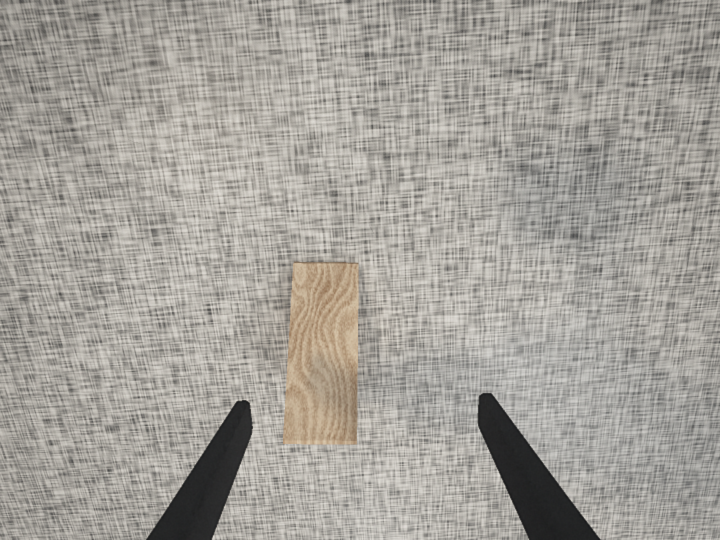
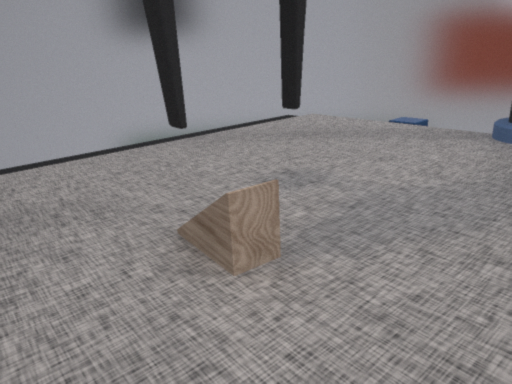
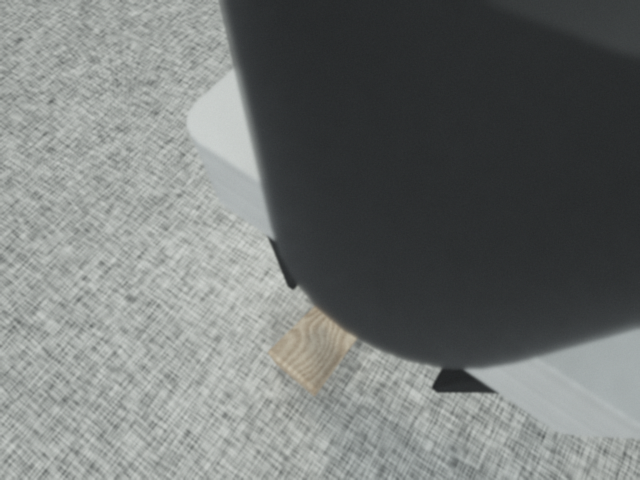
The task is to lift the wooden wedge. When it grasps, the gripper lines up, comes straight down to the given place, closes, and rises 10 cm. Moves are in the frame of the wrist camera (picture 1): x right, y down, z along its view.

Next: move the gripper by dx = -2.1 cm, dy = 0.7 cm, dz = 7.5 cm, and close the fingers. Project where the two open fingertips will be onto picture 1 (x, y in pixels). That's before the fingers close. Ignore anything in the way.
(250, 377) and (398, 373)

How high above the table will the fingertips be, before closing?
0.9 cm

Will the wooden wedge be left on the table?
No.
